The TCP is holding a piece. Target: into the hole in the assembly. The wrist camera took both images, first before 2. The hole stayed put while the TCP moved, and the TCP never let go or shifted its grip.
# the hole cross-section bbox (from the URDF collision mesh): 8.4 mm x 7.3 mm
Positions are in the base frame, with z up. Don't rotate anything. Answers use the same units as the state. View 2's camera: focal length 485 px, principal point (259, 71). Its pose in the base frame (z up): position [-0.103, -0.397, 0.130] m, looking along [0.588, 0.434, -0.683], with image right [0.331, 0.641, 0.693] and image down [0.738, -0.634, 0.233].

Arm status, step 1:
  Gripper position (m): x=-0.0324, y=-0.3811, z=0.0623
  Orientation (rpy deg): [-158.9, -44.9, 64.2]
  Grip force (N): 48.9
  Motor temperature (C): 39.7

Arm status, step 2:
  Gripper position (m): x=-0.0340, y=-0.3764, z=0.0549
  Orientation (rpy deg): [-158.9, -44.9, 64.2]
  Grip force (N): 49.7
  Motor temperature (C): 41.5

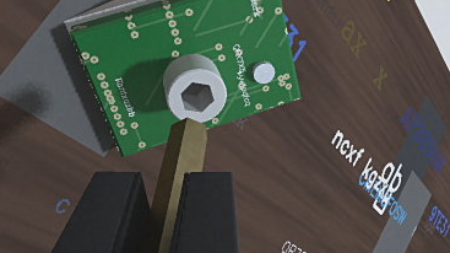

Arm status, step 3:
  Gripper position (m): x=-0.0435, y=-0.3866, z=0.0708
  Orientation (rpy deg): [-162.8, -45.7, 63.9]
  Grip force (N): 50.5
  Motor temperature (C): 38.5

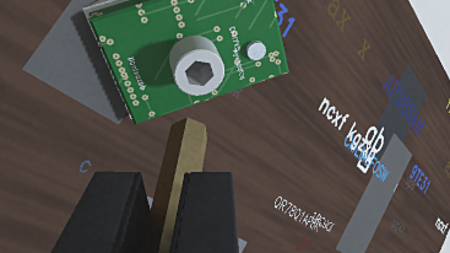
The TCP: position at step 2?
x=-0.0340, y=-0.3764, z=0.0549
